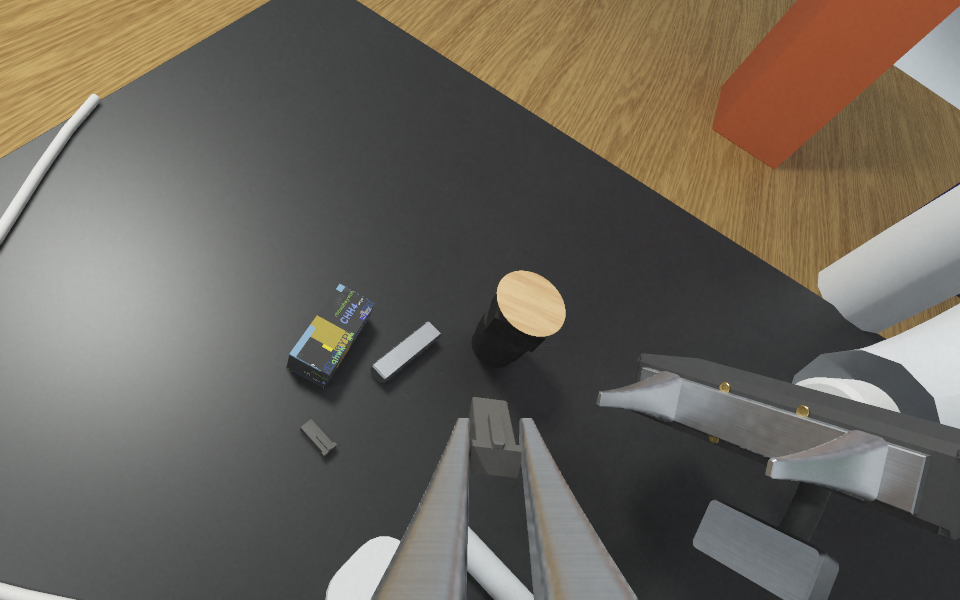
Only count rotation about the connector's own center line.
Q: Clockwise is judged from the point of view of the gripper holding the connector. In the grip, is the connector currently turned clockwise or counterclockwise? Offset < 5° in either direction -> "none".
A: clockwise
